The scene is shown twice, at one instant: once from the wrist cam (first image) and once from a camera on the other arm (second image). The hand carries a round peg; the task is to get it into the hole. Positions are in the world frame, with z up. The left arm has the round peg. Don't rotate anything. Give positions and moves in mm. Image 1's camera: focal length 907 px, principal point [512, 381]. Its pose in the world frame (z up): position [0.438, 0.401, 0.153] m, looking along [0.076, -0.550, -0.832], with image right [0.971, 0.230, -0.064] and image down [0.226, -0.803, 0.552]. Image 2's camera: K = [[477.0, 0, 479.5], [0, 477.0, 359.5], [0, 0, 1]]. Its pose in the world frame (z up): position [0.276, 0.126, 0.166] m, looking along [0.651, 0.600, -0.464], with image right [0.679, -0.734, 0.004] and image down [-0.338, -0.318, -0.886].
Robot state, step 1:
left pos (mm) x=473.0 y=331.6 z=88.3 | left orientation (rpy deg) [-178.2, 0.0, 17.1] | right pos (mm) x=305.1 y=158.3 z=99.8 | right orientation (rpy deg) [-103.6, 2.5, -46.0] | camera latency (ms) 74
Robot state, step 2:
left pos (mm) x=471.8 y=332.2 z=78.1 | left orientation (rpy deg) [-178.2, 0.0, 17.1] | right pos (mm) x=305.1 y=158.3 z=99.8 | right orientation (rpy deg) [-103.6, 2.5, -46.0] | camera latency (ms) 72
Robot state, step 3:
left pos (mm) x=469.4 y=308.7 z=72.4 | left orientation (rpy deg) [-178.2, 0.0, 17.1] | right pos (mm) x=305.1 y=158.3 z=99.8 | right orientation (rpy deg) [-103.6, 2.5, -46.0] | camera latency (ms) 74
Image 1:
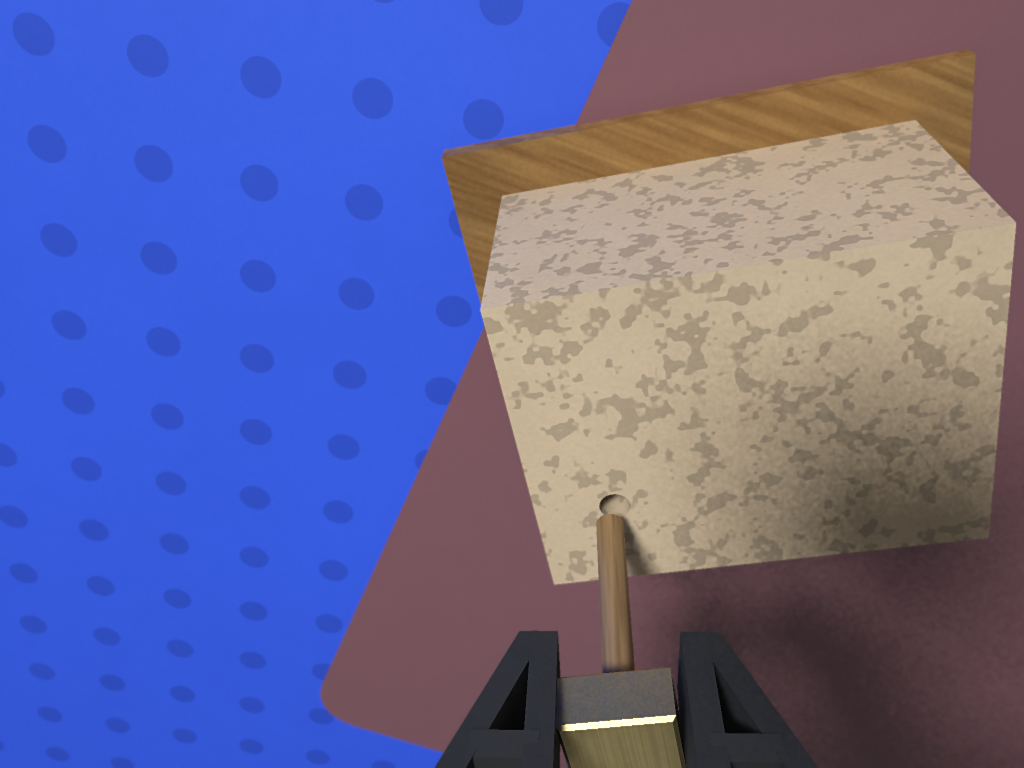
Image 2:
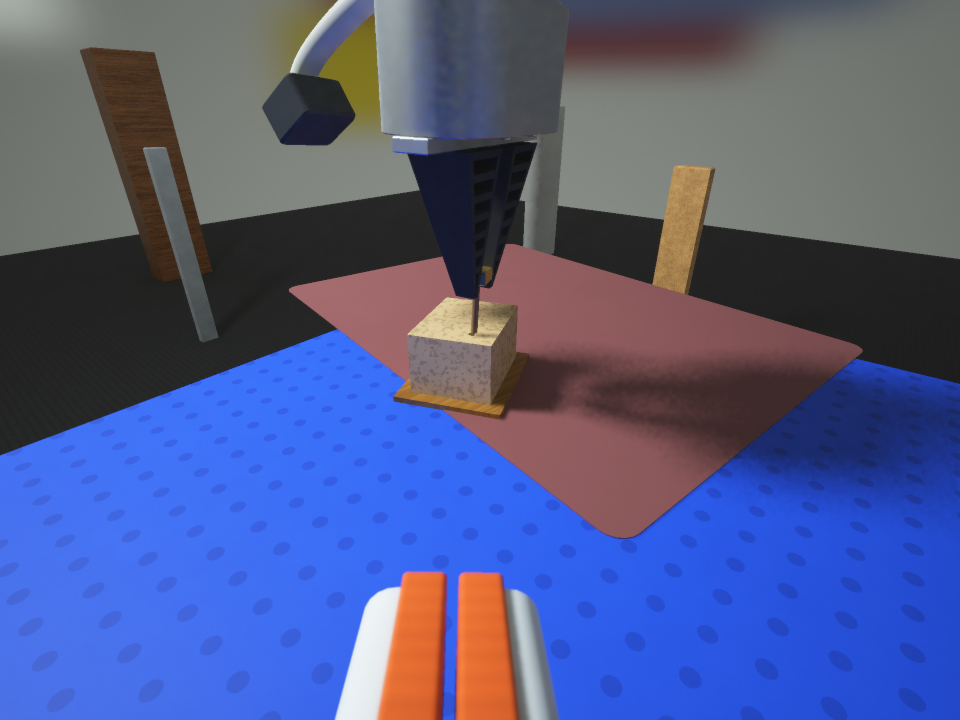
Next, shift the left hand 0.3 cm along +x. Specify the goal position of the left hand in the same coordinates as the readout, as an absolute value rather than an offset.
x=472.4 y=308.7 z=72.4
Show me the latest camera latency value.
74 ms
